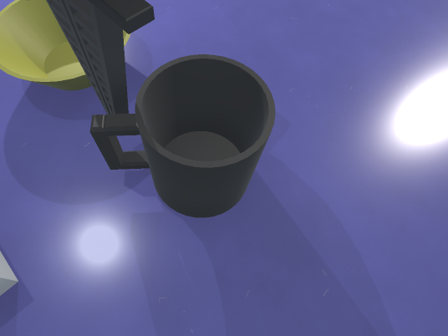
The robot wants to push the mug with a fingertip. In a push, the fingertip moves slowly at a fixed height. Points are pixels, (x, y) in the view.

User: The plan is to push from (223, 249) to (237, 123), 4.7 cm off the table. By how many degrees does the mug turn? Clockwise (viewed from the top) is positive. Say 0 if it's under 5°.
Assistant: -57
